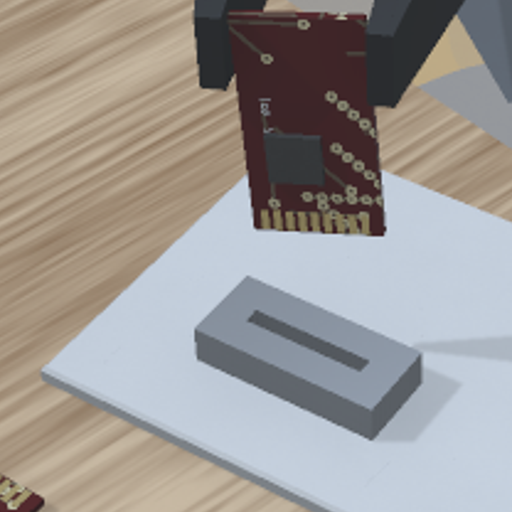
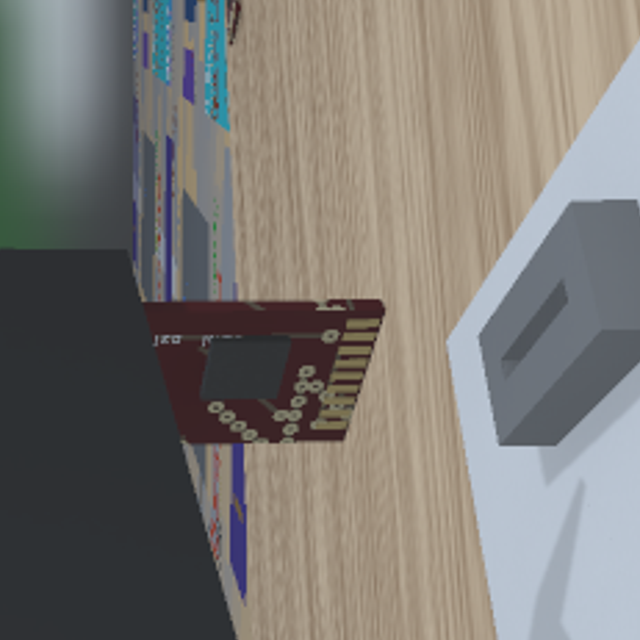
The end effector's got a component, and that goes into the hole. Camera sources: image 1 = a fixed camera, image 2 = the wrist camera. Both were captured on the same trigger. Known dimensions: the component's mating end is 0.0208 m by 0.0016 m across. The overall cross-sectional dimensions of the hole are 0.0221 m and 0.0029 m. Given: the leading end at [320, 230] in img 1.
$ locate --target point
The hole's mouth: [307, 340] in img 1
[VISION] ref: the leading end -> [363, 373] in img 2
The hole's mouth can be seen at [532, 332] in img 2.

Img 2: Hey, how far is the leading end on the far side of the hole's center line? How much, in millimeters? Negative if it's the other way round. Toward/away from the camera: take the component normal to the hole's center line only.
-2.0
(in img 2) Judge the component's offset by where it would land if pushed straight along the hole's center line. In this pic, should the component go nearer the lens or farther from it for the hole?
Farther
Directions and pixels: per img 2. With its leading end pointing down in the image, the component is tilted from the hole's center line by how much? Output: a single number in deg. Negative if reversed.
-0.4
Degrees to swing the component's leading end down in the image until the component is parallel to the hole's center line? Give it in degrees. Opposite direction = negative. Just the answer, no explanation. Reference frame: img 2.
0.4
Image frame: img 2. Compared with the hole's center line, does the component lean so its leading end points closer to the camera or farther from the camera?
farther
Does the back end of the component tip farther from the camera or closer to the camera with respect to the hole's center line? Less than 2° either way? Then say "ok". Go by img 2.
closer
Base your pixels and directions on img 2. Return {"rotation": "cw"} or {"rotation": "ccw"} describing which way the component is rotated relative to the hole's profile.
{"rotation": "ccw"}
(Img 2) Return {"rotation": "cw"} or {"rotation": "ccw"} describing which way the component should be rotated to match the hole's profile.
{"rotation": "cw"}
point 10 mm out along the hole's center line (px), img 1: [305, 295]
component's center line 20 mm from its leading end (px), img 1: [308, 124]
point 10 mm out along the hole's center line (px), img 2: [443, 333]
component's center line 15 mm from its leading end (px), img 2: [232, 375]
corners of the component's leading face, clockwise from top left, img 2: [382, 299], [387, 309], [344, 441], [341, 431]
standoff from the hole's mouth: 19.8 mm
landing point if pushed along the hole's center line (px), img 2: [540, 372]
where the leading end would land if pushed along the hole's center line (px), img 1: [323, 322]
